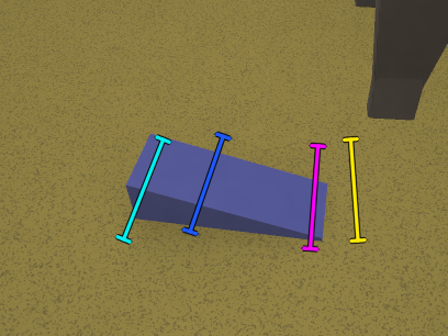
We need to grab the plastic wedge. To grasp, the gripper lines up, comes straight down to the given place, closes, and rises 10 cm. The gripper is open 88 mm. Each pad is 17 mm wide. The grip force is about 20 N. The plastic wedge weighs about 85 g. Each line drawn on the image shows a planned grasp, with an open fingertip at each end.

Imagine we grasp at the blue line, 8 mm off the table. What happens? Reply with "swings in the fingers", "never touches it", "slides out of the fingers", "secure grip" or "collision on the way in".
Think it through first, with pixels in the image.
Open fingertips: (190, 231) and (223, 136)
Way in: clear.
The fingers overlap it by 16 mm from their tips.
Width at the pads: 46 mm
Once gripped, the pads press on it head-on.
Weight: about 85 g
Center of mass: (209, 188), 4 mm horizontally from the middle of where it's gripped
The pads can hold that.
Answer: secure grip
